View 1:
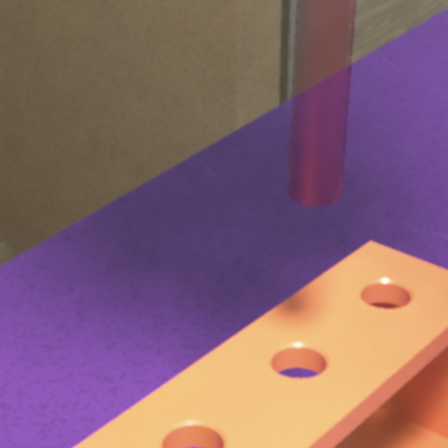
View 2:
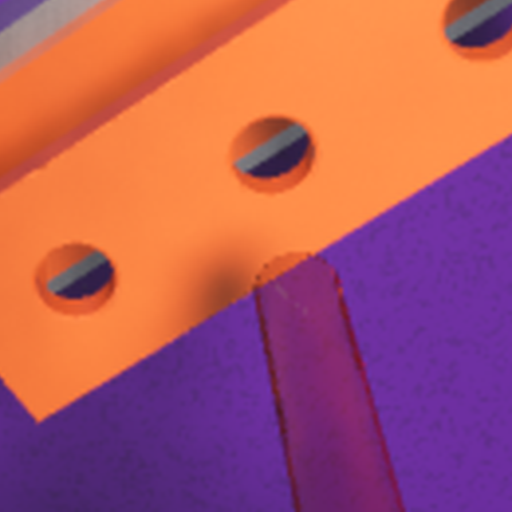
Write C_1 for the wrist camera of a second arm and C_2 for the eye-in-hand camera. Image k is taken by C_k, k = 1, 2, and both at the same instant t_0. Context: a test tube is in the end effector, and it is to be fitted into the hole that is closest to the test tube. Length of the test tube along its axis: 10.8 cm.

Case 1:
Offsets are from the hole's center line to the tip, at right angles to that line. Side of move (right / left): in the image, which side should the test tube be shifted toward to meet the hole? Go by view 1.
Left

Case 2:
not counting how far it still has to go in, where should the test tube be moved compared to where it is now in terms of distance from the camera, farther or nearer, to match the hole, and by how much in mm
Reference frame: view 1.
nearer, 1.2 mm

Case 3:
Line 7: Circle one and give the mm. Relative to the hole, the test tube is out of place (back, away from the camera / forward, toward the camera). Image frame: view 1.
Back, away from the camera, 1.2 mm

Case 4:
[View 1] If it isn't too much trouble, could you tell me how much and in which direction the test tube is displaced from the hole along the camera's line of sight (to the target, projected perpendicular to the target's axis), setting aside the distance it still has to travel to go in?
1.2 mm away from the camera
